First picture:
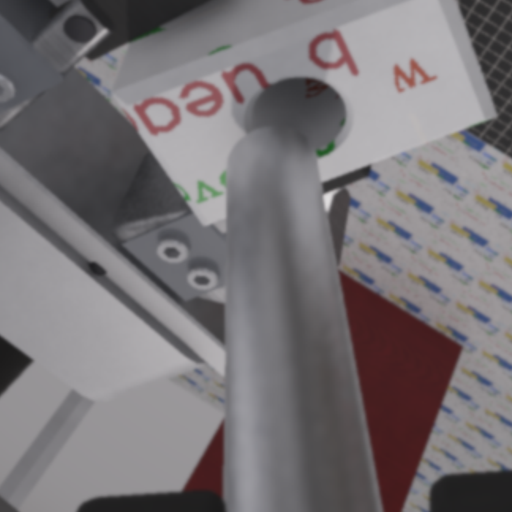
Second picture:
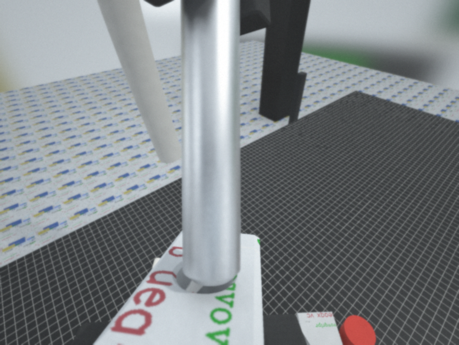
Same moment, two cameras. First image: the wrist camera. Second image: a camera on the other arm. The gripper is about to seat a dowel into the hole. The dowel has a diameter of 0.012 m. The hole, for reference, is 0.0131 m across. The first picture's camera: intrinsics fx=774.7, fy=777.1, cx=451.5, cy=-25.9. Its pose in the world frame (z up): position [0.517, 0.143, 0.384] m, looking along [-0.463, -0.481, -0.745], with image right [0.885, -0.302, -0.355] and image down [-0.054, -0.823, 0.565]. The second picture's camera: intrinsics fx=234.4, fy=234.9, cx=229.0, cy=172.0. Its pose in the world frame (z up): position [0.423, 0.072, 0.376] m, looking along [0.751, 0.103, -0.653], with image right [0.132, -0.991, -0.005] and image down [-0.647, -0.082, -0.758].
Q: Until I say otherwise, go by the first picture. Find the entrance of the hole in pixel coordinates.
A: [299, 120]

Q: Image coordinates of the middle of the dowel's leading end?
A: [271, 157]

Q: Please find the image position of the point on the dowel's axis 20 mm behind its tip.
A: [280, 253]

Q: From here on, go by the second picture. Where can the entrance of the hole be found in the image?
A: [205, 272]

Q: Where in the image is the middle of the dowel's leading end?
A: [212, 275]

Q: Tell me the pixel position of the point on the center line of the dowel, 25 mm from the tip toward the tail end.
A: [211, 155]

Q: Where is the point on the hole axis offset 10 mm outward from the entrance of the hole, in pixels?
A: [207, 231]

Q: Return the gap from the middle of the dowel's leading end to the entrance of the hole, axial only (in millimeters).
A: 2.7

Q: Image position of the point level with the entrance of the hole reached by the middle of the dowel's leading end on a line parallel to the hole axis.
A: [211, 287]

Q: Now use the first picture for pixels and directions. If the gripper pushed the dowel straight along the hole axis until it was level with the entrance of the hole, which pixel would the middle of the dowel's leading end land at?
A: [272, 145]

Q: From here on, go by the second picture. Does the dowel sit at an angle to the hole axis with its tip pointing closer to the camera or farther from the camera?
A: Closer

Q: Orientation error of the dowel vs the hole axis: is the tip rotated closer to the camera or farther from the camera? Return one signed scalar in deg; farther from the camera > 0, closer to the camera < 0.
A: -8.2

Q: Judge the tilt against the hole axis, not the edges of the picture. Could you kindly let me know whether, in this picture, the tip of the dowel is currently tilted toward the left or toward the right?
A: The tip is tilted toward the right.

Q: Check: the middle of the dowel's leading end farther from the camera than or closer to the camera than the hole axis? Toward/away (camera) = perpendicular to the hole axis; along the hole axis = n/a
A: Closer

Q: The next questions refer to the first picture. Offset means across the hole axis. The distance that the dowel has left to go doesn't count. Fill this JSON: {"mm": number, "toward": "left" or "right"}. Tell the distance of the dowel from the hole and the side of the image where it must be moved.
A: {"mm": 3.6, "toward": "right"}

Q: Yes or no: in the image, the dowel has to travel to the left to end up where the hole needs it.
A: No
